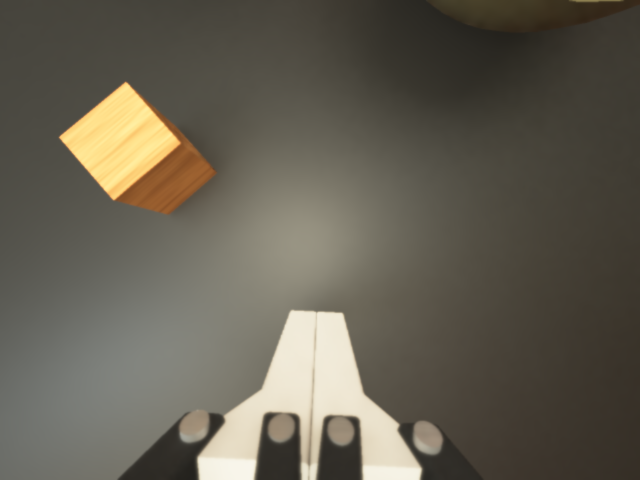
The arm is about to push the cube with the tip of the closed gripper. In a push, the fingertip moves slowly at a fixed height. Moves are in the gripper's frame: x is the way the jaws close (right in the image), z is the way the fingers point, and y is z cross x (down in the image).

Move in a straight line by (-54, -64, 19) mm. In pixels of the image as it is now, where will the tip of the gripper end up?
(182, 143)

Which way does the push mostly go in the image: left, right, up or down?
up

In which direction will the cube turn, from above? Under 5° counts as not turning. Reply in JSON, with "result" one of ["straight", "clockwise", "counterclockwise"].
{"result": "counterclockwise"}
